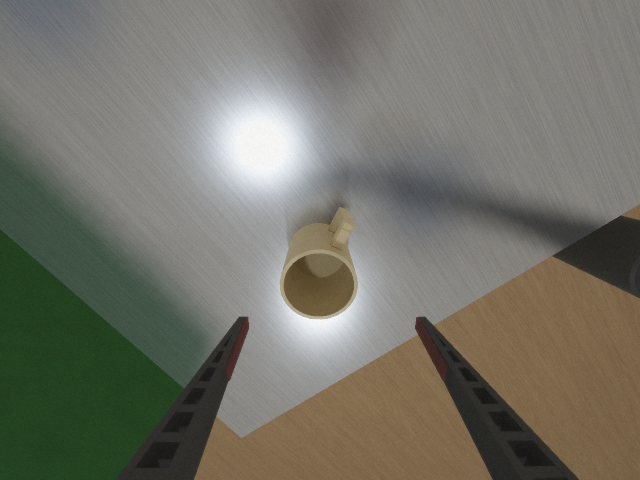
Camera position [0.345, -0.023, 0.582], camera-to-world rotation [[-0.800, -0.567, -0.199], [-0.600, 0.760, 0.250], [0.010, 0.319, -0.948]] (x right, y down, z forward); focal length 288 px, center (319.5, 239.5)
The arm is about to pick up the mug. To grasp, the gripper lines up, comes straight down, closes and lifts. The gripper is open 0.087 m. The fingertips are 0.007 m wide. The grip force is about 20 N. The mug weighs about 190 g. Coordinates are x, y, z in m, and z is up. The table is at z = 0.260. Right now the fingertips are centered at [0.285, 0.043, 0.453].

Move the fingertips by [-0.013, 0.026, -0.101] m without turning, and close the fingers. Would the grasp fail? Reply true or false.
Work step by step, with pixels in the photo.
Open fingertips: [271, 282] and [369, 283]
Their height above the table: 0.093 m
Way in: clear.
Between the pads: nothing. They close 0.006 m short of it.
Answer: true

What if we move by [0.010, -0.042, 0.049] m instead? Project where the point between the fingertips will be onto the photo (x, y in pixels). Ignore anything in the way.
[396, 307]

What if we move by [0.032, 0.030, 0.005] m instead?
[248, 336]

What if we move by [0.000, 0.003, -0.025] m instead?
[327, 300]

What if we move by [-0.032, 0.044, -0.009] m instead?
[329, 390]
